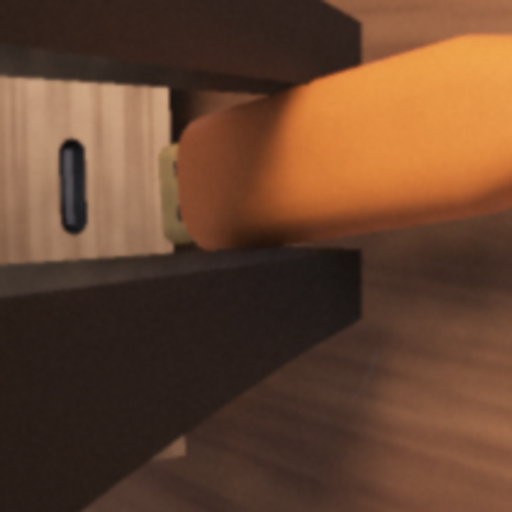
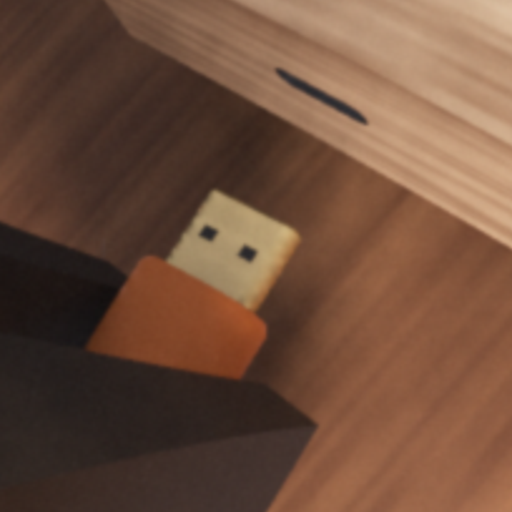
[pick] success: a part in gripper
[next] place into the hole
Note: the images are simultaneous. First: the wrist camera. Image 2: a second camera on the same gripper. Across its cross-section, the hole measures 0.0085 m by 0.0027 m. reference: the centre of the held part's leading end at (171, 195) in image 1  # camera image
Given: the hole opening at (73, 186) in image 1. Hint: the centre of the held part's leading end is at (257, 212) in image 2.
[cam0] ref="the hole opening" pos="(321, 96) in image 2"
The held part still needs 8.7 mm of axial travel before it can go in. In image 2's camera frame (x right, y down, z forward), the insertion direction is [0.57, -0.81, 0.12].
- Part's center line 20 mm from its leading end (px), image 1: (312, 162)
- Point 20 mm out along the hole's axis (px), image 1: (191, 172)
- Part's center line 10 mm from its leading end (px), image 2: (185, 326)
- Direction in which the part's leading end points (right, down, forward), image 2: [0.51, -0.85, 0.14]
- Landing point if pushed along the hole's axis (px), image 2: (325, 120)
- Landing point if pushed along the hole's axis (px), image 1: (122, 199)

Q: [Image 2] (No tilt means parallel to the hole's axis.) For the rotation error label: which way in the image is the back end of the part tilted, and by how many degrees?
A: Right, 4°

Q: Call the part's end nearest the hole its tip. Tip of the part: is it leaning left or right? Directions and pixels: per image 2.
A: Left.

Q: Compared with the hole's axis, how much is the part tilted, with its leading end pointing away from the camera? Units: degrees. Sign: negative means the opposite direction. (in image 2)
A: +2

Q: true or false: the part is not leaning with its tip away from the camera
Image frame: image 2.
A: false

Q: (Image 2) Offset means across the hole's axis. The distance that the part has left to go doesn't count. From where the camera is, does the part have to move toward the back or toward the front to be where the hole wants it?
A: front

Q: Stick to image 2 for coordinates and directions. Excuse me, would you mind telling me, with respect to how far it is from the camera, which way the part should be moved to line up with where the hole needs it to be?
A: Nearer the camera

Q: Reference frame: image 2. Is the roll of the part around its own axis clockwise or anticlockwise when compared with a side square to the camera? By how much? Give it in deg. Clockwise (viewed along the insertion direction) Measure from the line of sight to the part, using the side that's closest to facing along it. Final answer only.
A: 28° anticlockwise
